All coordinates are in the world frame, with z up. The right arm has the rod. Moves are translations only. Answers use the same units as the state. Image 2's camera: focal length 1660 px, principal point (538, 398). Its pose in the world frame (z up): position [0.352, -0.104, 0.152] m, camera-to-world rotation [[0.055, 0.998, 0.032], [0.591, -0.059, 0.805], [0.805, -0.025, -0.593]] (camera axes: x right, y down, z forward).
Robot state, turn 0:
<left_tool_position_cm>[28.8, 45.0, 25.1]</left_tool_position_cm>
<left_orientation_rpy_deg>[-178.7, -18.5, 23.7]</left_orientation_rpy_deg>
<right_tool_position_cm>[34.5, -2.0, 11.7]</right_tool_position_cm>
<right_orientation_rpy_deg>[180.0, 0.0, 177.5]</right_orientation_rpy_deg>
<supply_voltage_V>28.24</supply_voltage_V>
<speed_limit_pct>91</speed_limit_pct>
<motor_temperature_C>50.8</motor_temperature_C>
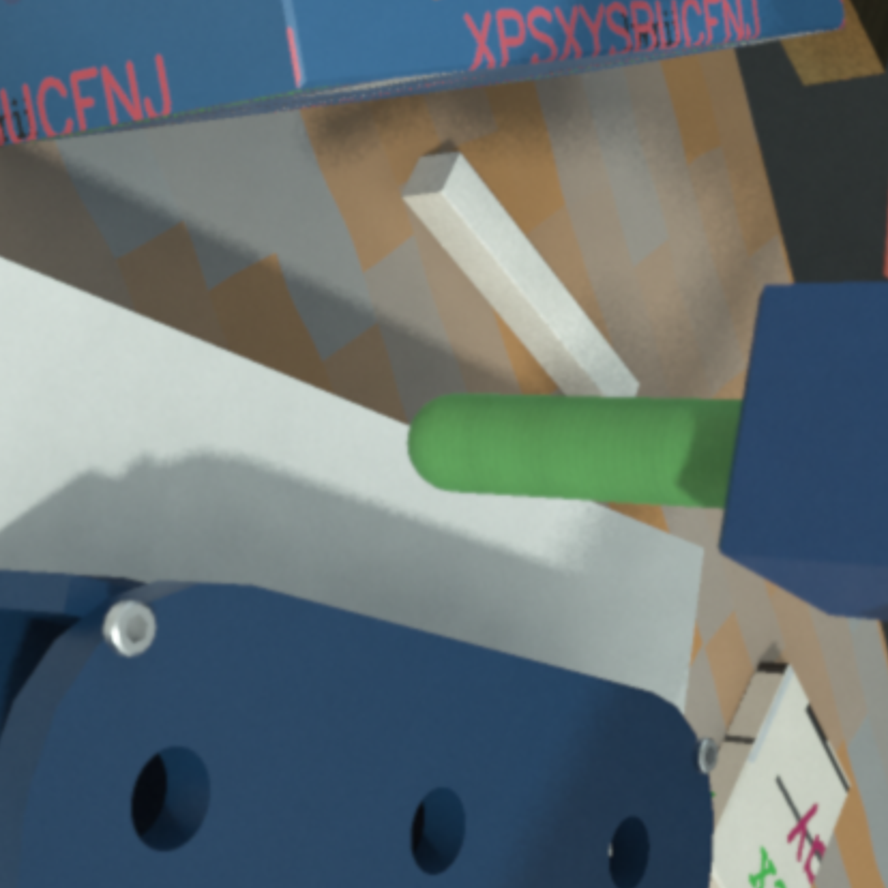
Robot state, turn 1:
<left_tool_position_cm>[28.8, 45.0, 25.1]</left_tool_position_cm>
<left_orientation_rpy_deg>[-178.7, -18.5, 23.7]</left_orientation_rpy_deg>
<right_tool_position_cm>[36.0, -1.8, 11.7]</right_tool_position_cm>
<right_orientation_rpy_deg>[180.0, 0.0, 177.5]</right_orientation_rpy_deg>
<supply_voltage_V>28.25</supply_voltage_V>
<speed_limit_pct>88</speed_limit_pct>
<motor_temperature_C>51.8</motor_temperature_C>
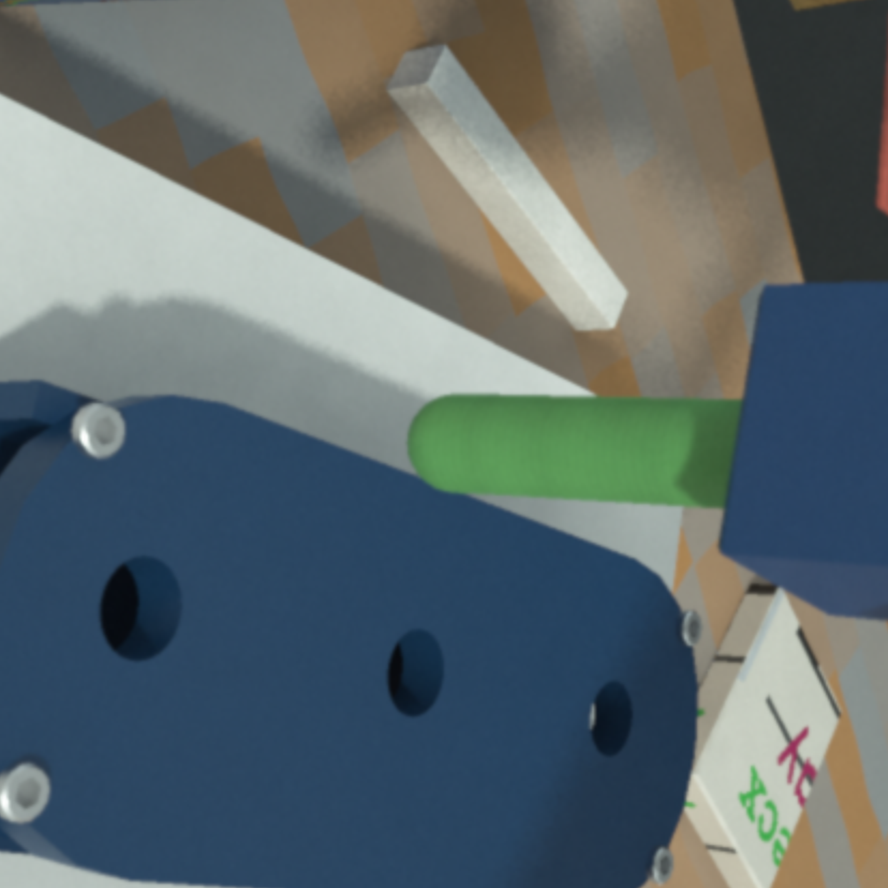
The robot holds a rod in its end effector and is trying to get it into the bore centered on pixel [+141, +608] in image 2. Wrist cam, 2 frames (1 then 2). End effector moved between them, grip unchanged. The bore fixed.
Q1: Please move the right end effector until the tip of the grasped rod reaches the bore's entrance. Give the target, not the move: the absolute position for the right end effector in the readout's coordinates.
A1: [37.2, -2.0, 9.1]
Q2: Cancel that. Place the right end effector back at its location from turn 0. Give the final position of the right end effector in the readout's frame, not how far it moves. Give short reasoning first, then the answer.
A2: Now at [36.0, -1.8, 11.7]
Move by [-1.5, -0.2, 0.0]
x: 36.0 - 1.5 = 34.5
y: -1.8 - 0.2 = -2.0
z: 11.7 + 0.0 = 11.7
Answer: [34.5, -2.0, 11.7]
